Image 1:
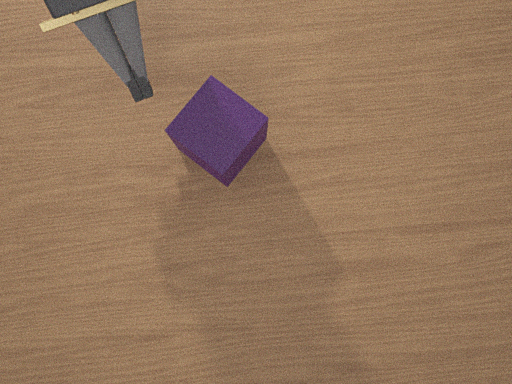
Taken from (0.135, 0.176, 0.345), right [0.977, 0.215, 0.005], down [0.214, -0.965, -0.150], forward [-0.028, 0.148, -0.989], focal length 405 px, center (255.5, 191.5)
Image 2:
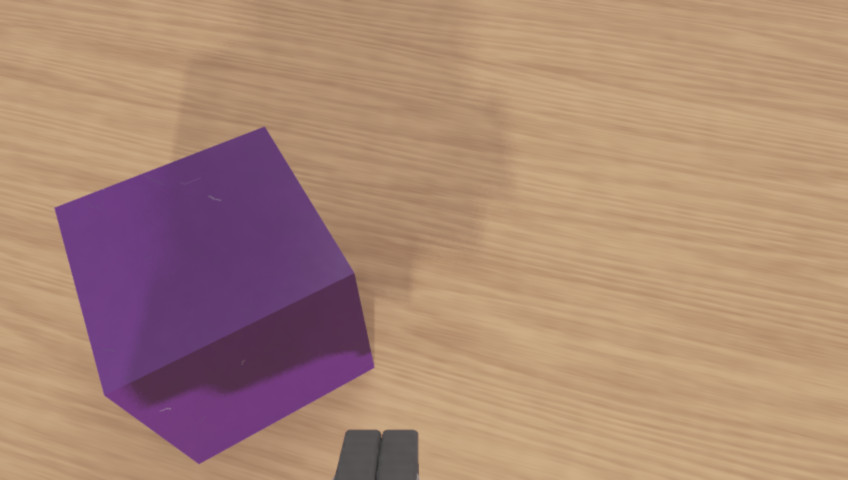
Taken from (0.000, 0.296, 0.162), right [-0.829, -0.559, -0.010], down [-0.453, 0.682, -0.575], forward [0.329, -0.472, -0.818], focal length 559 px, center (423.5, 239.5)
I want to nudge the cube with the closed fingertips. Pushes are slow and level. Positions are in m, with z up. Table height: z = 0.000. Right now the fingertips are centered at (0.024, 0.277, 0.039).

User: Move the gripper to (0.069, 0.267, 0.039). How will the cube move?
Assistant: It slides along with almost no turn.
